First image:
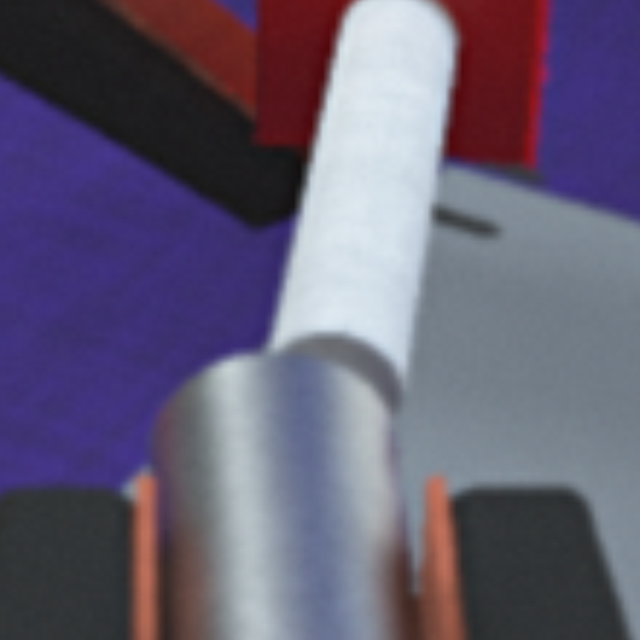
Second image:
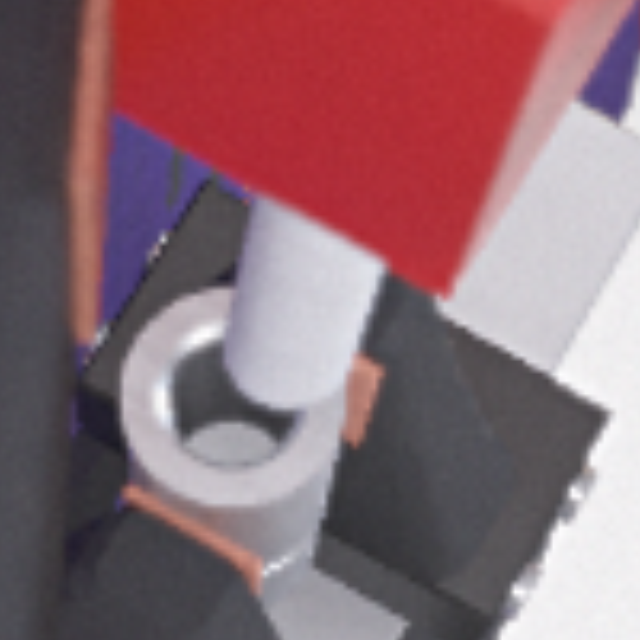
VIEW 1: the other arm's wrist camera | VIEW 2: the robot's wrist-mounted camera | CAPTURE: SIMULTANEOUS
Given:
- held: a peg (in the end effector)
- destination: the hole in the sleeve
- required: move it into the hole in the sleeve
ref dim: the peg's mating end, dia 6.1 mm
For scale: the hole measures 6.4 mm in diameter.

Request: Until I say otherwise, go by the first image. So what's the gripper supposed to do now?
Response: Tilt the peg's back end 10.7° left and 2.3° to the near side, pivoting on its tip. Move the peg 2.9 mm left and 0.9 mm to the far side. Then guide it straight in.
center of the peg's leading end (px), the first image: (333, 387)
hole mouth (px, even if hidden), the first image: (271, 451)
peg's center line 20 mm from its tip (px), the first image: (378, 147)
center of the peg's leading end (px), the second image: (286, 348)
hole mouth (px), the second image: (233, 396)
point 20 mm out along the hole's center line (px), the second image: (235, 307)
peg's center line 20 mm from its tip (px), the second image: (335, 172)
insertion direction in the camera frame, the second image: [-0.01, 0.45, 0.89]
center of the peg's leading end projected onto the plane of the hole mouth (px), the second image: (285, 360)
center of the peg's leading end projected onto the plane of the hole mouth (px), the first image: (338, 428)
